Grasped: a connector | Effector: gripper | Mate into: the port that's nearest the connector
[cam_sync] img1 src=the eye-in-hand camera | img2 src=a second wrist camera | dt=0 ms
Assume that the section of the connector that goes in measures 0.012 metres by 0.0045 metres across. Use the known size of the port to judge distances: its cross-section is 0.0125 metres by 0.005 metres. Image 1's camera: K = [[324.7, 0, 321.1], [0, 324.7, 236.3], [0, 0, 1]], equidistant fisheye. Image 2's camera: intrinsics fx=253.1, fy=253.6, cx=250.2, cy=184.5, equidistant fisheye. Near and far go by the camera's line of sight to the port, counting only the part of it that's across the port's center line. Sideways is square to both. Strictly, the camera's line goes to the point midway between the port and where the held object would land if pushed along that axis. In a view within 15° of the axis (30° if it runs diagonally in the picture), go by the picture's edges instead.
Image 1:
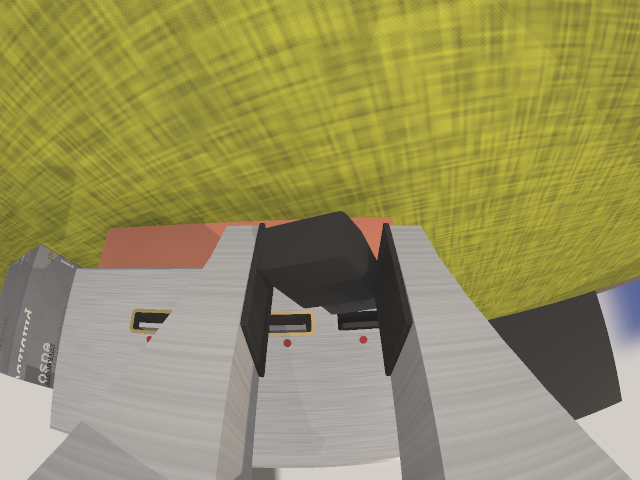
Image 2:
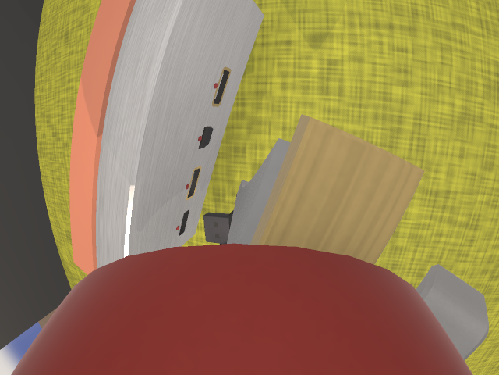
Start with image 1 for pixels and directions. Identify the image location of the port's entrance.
(361, 320)
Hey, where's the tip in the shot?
(355, 302)
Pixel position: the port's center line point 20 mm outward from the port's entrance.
(373, 292)
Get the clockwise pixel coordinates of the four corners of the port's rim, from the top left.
(337, 312), (383, 309), (385, 327), (338, 330)
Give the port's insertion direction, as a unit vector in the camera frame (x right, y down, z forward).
[-0.01, 0.52, 0.85]
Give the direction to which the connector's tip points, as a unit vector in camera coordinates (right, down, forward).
[0.36, 0.48, 0.80]
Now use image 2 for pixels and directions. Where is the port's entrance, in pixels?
(184, 222)
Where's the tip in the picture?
(206, 226)
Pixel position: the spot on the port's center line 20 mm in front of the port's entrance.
(224, 243)
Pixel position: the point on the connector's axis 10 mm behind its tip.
(228, 229)
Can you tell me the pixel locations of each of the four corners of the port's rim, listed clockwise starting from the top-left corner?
(183, 212), (189, 208), (184, 232), (178, 236)
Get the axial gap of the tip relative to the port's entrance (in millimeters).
10.0 mm
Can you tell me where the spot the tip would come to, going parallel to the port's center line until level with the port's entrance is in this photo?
(186, 216)
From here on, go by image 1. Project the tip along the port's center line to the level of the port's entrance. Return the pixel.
(351, 315)
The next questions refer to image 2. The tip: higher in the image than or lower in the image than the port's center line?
Higher
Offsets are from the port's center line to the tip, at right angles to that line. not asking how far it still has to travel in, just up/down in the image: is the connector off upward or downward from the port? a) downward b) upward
b
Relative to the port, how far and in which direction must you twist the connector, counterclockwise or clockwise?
Twist it 2° counterclockwise.
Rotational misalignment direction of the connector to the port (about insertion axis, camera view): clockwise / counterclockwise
clockwise
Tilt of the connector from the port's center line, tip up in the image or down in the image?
Down
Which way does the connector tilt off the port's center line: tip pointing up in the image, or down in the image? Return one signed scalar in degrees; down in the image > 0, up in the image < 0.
18
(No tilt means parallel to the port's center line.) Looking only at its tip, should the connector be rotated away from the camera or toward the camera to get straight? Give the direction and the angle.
Toward the camera, 12°
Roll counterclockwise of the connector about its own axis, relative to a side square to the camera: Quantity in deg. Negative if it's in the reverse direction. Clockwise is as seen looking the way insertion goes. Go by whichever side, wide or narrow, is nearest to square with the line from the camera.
24
